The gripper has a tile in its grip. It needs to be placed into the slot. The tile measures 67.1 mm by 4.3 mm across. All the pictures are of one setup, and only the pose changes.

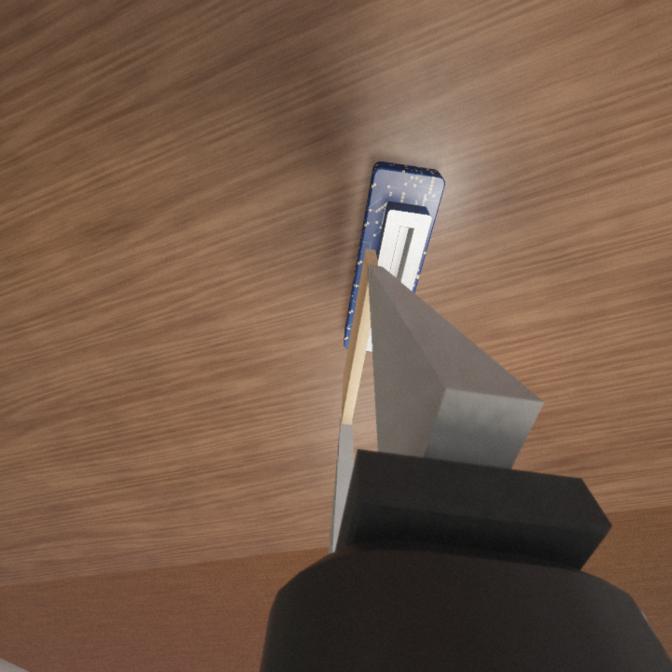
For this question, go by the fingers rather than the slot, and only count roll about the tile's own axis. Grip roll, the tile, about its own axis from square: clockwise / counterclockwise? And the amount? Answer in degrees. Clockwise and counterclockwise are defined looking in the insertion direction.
0 degrees
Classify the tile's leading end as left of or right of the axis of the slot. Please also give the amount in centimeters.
1.79 cm left
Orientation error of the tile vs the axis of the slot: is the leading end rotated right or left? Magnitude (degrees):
2 degrees left
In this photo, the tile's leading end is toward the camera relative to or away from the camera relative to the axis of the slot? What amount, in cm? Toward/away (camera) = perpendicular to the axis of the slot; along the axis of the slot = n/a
0.37 cm toward
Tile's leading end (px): (357, 319)
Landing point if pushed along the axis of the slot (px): (358, 286)
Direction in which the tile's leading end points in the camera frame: [0.05, -0.48, 0.88]

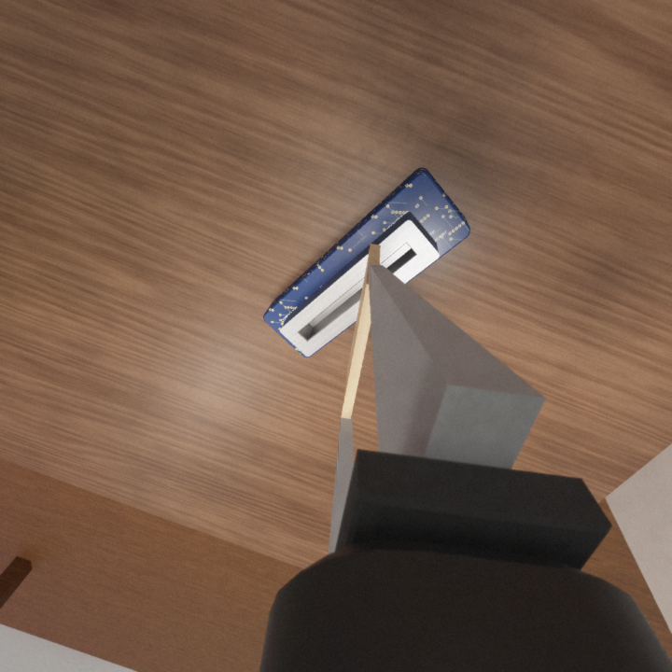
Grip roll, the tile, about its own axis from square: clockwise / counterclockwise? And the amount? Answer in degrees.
0 degrees
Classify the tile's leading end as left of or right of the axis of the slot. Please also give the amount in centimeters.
0.64 cm right
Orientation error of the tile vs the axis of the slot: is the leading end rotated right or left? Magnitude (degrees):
3 degrees left
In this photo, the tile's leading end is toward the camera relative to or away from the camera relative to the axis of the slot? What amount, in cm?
0.45 cm away
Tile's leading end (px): (362, 312)
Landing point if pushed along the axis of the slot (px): (363, 308)
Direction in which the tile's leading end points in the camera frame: [0.12, -0.58, 0.80]
